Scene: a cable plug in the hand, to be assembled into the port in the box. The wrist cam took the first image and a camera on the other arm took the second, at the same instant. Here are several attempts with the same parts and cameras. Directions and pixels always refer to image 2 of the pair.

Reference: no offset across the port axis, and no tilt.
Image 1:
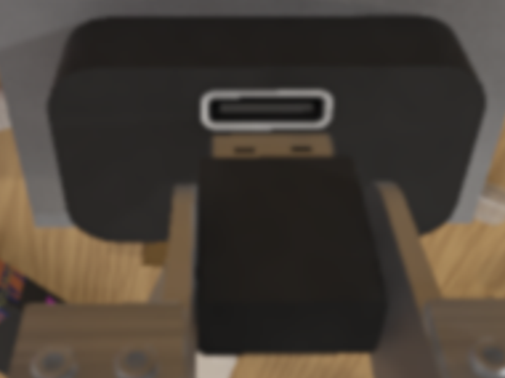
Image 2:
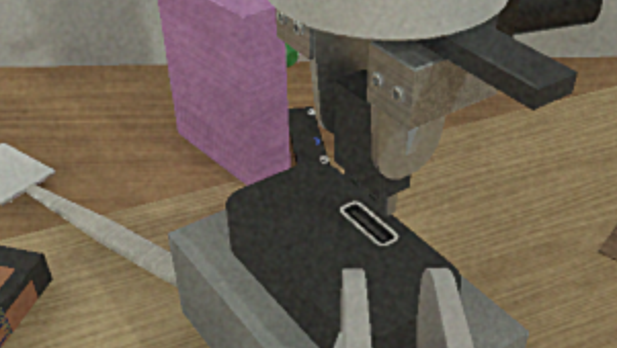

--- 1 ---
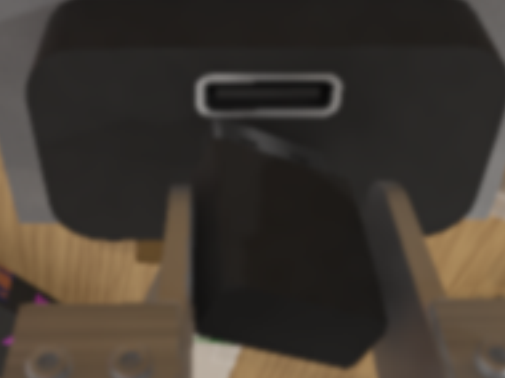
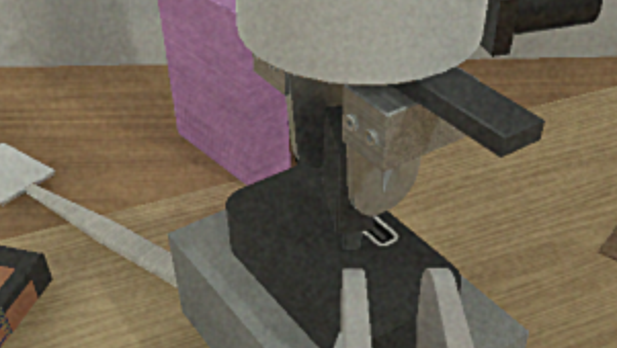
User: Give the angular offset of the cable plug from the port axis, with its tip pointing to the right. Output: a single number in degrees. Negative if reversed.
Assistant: -2
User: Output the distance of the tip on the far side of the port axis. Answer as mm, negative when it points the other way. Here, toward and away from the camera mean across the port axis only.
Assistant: -5
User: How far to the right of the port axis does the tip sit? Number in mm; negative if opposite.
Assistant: -7
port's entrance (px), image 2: (368,223)
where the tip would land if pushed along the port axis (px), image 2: (345,232)
